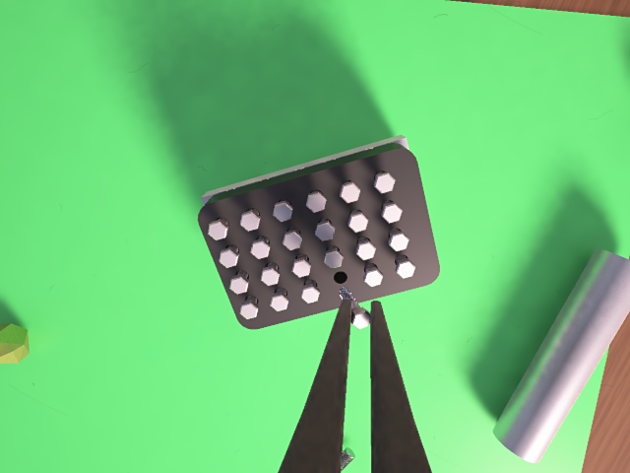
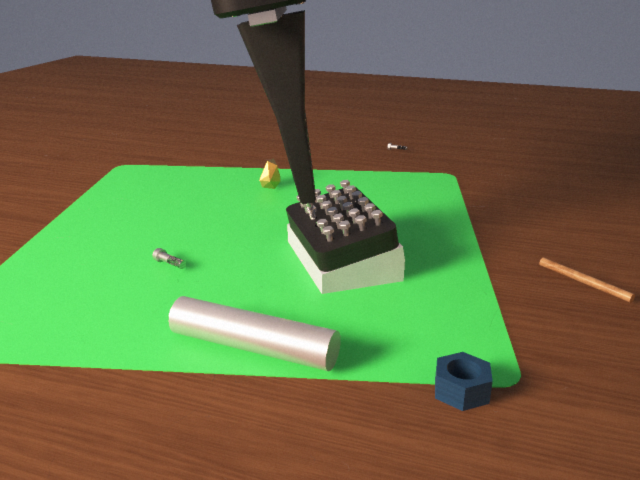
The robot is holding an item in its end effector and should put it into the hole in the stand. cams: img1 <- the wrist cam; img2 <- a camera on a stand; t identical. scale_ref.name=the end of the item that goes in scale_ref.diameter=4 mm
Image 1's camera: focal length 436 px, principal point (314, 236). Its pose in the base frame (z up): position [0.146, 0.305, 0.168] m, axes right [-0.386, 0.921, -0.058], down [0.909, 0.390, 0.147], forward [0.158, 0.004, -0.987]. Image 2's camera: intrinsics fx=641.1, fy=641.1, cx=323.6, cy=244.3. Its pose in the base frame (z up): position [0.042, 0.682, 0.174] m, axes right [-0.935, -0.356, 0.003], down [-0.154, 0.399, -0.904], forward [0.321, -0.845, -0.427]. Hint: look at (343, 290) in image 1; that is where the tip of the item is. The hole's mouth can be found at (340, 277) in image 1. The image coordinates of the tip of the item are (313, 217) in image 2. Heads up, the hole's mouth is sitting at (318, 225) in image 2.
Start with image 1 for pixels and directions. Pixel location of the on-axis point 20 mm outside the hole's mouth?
(343, 302)
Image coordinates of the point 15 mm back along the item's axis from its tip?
(356, 312)
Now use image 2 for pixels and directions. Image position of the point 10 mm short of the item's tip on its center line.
(309, 205)
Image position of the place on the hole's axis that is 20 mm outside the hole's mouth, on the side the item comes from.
(312, 197)
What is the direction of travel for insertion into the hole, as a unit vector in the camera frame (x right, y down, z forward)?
[0.19, 0.86, 0.48]
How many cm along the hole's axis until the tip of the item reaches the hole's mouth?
0.68 cm
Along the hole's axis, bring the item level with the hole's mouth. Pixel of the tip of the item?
(315, 226)
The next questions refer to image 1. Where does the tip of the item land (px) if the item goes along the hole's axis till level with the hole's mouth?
(342, 282)
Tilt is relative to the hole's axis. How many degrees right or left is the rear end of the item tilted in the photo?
14° right.
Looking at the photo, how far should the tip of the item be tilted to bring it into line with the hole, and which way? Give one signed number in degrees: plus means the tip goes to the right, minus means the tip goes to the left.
14°
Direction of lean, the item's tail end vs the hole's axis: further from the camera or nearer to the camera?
Further
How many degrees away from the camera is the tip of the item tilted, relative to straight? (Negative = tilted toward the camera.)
-4°
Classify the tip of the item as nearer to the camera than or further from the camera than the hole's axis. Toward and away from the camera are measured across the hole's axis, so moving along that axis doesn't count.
Further
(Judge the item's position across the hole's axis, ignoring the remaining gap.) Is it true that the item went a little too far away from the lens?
Yes
